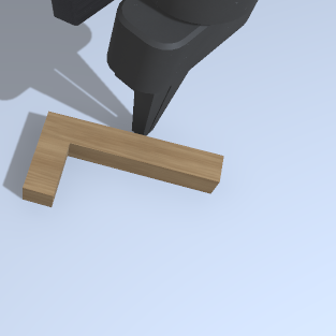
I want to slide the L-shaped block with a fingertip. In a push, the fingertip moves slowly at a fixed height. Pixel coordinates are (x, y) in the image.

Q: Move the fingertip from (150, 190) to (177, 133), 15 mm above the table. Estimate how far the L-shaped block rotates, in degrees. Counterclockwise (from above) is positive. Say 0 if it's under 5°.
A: 29
